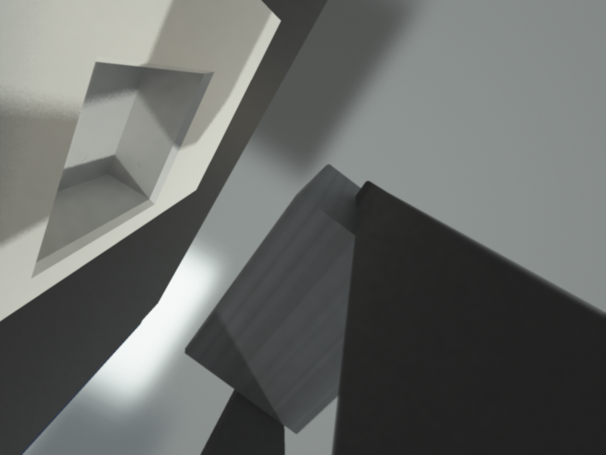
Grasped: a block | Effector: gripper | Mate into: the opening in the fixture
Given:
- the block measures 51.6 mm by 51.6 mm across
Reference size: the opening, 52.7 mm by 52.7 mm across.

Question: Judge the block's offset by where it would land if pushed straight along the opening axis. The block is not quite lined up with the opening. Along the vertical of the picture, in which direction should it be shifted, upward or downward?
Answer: Upward

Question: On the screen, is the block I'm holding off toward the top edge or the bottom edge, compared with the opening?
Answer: bottom

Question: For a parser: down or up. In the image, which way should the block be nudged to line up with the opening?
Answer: up

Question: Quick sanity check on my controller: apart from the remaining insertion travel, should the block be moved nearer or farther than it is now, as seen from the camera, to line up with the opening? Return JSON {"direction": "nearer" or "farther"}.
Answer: {"direction": "farther"}

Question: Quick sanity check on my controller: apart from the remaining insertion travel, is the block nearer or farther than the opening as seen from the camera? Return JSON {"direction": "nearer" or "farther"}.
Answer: {"direction": "nearer"}

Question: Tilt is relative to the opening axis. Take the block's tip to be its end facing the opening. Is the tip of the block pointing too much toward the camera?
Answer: No

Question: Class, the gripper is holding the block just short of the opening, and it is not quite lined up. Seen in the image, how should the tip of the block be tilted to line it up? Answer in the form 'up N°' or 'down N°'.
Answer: down 5°

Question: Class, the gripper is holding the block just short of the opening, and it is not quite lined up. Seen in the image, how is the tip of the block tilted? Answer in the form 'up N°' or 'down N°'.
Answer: up 5°

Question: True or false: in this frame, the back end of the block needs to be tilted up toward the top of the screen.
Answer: True
